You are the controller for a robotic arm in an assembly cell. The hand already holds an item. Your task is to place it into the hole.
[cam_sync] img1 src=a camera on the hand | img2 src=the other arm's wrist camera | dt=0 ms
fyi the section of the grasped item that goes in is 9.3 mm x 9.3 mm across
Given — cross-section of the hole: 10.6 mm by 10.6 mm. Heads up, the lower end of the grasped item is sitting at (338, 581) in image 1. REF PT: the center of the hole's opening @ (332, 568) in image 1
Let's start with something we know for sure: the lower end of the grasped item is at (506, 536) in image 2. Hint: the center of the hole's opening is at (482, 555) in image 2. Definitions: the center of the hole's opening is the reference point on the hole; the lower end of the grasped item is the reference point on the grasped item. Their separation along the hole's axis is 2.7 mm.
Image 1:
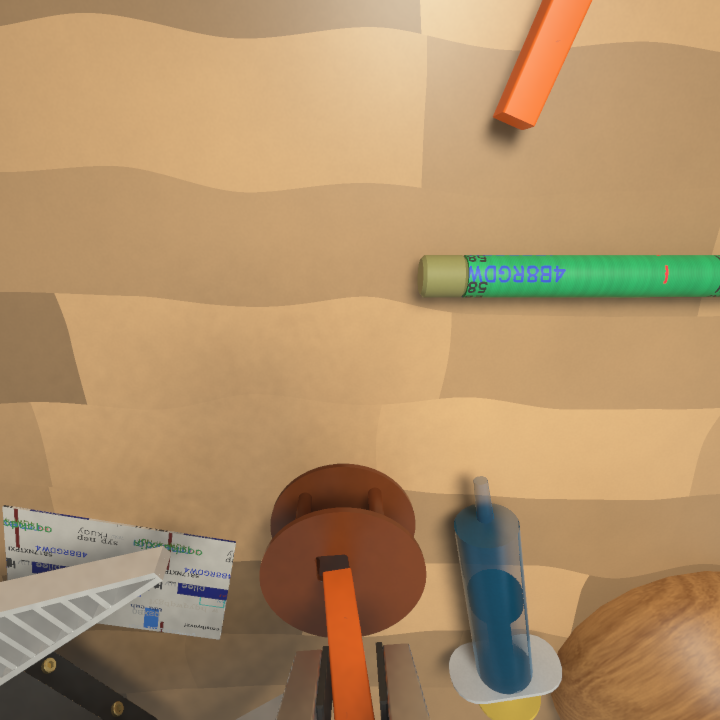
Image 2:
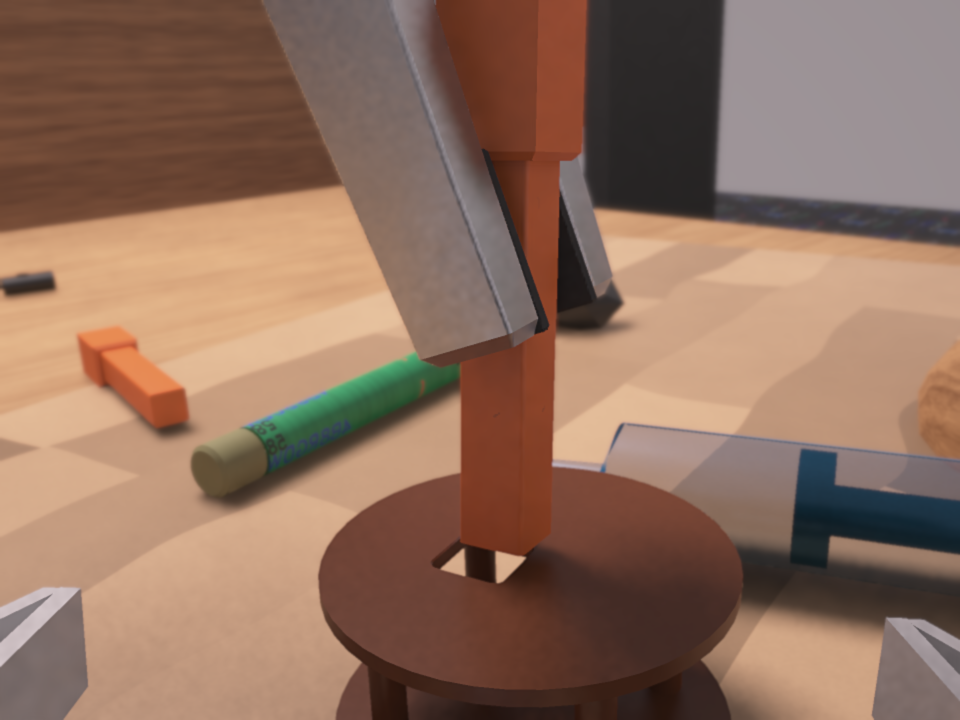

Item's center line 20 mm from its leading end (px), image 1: (344, 636)
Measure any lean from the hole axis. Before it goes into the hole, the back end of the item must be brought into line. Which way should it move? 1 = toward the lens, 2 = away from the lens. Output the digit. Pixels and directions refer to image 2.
1
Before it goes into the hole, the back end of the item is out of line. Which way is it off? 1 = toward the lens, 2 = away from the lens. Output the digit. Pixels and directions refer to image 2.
2
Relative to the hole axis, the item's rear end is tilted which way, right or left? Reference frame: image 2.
Right
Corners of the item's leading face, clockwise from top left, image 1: (322, 572), (351, 567), (353, 589), (325, 594)
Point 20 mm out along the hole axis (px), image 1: (331, 622)
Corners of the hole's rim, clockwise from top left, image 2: (428, 564), (468, 529), (536, 546), (498, 584)
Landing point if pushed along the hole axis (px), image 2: (506, 554)
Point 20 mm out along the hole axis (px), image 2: (477, 415)
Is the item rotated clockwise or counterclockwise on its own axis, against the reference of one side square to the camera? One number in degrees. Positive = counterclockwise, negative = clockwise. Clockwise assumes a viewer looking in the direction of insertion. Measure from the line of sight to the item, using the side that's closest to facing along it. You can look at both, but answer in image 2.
-27.8
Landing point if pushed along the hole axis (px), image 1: (338, 574)
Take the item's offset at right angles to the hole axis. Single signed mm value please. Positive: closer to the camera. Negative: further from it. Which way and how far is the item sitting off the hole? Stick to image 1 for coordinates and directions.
-2.6
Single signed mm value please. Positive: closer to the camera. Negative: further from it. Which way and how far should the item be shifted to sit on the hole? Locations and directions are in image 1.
2.6
